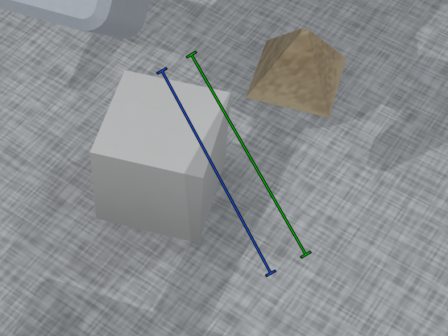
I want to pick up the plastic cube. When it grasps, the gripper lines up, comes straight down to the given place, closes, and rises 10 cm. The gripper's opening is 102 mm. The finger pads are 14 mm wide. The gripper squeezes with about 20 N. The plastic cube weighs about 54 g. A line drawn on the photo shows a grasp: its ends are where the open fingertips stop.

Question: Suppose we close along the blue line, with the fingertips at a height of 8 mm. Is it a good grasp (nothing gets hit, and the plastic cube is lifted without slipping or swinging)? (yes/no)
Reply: no
